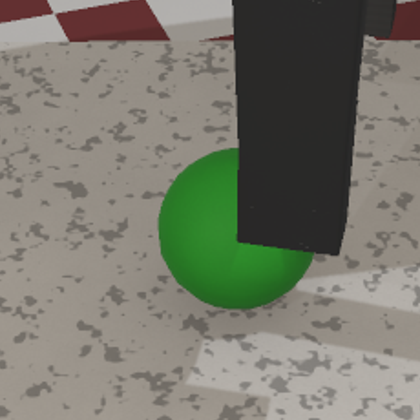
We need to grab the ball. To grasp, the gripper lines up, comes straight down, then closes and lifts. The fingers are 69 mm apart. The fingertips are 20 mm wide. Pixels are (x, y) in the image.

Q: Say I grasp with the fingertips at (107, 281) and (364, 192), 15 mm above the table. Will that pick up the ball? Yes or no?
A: Yes
